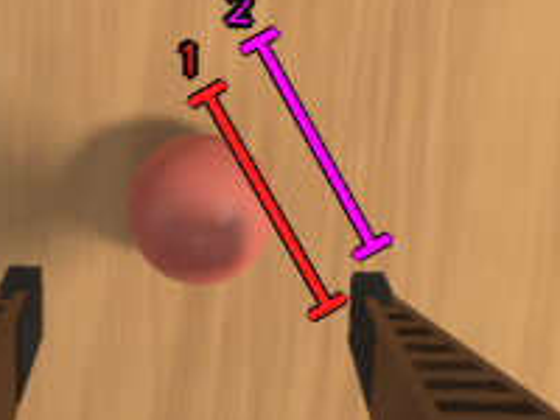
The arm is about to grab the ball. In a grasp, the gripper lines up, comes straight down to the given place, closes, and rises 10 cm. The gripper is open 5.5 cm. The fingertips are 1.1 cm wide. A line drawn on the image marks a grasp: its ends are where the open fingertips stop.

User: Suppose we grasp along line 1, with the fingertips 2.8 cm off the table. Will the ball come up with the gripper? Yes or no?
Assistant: No
